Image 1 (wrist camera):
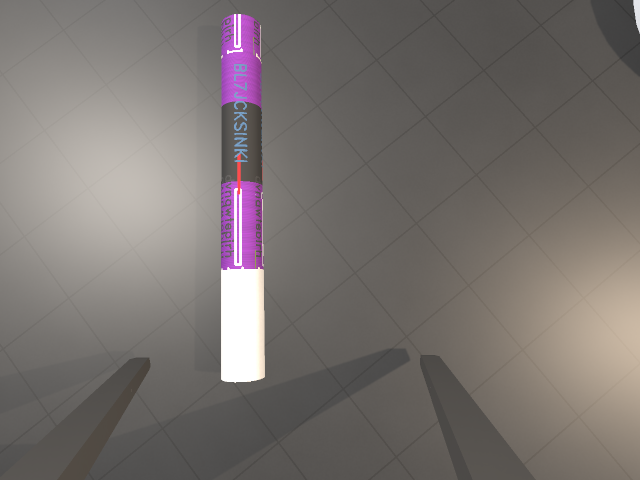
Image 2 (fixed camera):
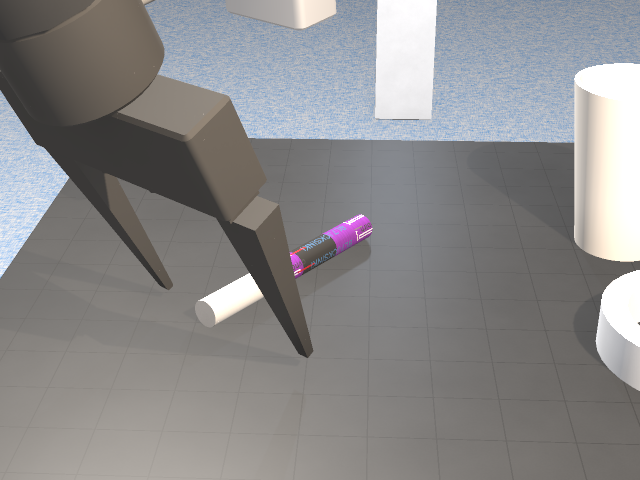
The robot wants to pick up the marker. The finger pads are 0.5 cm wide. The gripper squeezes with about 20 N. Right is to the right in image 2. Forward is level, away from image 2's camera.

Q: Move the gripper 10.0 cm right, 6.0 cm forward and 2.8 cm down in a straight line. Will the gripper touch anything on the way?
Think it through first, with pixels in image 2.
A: Path of the gripper's tip: (233, 318) to (406, 305)
Height above the table: 0.9 cm to -2.0 cm
After 3.4 cm, a finger hits the table at (362, 352).
Answer: Yes.
